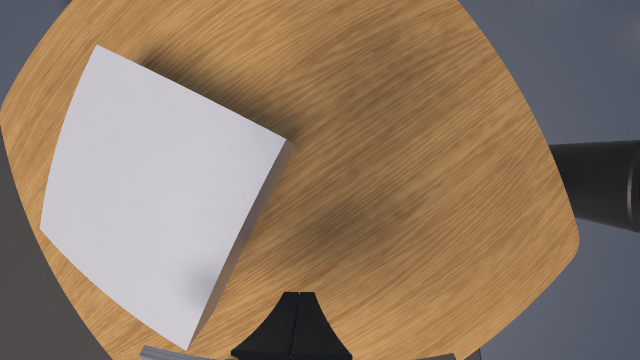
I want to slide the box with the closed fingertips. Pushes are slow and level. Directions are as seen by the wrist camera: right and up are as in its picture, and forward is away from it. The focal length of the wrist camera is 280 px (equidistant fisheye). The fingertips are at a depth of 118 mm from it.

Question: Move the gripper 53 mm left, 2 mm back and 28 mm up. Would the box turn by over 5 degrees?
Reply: No.

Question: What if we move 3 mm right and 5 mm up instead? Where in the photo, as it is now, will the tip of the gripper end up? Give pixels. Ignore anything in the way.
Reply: (307, 288)

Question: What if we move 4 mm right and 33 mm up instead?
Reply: (308, 225)

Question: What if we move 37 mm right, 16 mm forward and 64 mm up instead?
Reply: (377, 157)

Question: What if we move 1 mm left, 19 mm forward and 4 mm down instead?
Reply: (300, 289)

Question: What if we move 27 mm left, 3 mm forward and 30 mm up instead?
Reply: (238, 230)
